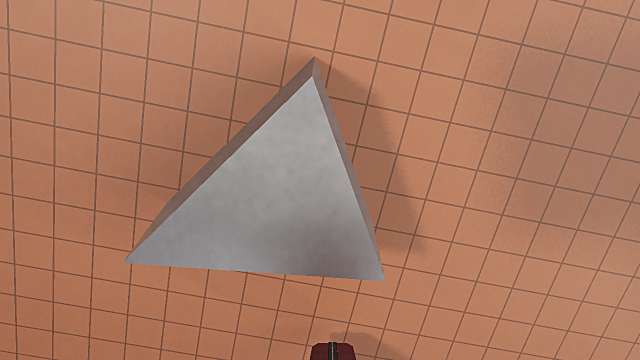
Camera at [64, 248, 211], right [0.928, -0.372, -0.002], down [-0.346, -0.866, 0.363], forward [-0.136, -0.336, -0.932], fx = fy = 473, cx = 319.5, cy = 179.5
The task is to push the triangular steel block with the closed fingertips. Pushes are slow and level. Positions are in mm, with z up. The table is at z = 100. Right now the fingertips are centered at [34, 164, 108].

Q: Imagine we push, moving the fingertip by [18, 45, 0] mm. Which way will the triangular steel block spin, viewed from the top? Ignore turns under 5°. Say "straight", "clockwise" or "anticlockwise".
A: anticlockwise
